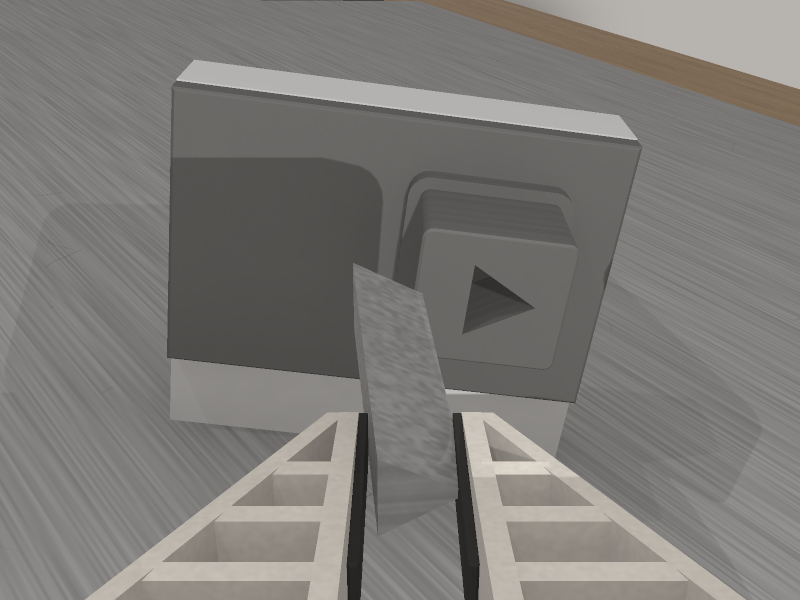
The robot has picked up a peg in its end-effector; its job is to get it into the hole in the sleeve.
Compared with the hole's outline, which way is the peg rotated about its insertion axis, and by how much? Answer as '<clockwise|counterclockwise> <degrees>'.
counterclockwise 7.3
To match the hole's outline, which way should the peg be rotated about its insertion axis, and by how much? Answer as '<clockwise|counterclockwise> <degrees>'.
clockwise 7.3
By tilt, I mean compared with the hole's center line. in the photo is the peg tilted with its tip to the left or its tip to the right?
left
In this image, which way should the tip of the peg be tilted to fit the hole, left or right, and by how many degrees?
Right, 5.5 degrees
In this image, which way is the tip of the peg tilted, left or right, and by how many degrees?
Left, 5.5 degrees
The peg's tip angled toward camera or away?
toward
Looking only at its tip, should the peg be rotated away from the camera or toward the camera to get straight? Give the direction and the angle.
Away from the camera, 6.8°
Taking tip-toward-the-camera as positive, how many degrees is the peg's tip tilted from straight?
6.8 degrees
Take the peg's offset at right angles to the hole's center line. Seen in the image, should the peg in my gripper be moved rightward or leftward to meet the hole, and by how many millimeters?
Rightward, 16.3 mm
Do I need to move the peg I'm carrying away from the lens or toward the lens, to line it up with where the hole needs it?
I need to move it away from the lens.
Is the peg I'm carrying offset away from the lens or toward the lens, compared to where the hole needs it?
It's offset toward the lens.
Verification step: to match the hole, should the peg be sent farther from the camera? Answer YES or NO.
YES
